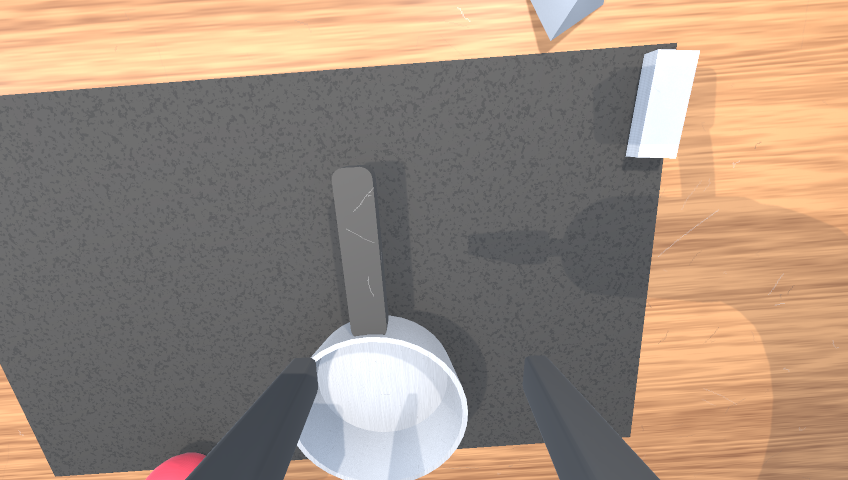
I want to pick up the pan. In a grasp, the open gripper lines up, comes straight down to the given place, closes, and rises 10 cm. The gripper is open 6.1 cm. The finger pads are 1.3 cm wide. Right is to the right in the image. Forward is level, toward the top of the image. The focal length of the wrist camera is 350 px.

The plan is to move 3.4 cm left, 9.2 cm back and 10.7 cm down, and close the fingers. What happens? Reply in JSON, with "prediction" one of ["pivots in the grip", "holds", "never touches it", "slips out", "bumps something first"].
{"prediction": "never touches it"}
